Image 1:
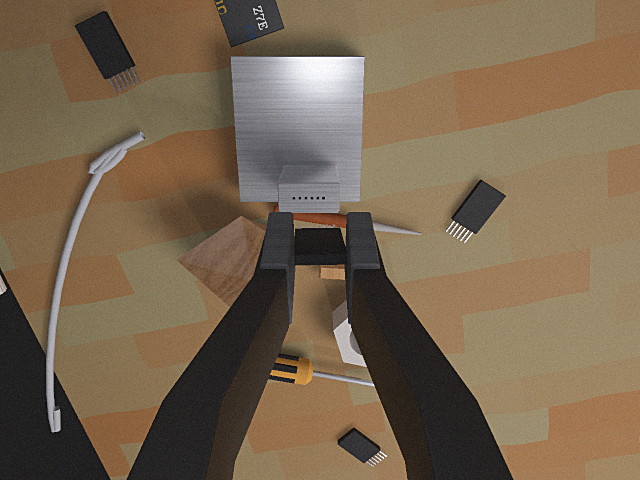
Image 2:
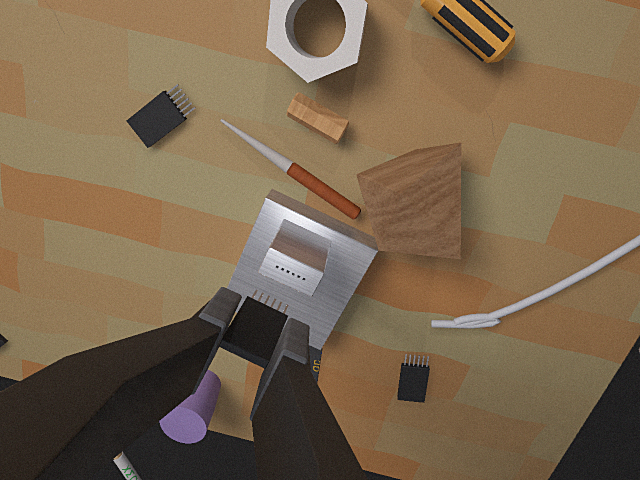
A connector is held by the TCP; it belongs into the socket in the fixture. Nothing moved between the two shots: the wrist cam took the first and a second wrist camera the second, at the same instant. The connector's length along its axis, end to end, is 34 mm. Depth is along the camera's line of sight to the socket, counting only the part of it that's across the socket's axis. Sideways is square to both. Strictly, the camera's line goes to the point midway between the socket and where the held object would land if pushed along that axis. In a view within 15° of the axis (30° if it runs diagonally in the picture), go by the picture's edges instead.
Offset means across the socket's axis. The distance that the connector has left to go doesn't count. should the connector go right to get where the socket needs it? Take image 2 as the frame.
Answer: yes

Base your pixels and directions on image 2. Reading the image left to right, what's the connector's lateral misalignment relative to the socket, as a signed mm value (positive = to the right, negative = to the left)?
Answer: -3 mm

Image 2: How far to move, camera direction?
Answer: 3 mm away from the camera.

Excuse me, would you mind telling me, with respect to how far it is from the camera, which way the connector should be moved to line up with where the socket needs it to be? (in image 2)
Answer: Farther from the camera

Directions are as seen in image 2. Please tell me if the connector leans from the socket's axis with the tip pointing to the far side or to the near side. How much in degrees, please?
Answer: 2° to the near side

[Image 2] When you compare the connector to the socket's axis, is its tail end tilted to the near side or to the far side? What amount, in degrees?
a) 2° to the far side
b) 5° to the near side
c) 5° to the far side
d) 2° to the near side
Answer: a

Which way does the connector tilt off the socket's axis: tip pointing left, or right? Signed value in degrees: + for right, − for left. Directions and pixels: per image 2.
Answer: 3

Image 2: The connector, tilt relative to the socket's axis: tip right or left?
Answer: right
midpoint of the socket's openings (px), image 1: x=308, y=198
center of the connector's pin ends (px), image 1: x=316, y=225
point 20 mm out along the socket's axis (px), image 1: x=307, y=212
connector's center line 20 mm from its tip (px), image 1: x=319, y=244
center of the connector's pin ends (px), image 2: x=271, y=297
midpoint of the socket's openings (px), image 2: x=290, y=273
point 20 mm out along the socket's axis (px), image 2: x=281, y=296
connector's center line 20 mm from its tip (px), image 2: x=256, y=329
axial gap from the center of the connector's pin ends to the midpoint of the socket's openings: 28 mm
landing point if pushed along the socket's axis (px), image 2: x=285, y=264
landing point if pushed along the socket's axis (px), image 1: x=317, y=203

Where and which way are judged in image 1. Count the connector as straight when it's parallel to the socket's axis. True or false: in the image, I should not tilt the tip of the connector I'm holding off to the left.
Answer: True

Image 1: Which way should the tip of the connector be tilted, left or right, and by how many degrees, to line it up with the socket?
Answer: Right, 3 degrees

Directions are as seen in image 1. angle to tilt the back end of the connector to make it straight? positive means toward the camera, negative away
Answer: -2°

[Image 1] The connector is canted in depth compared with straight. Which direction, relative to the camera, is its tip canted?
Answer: Away from the camera
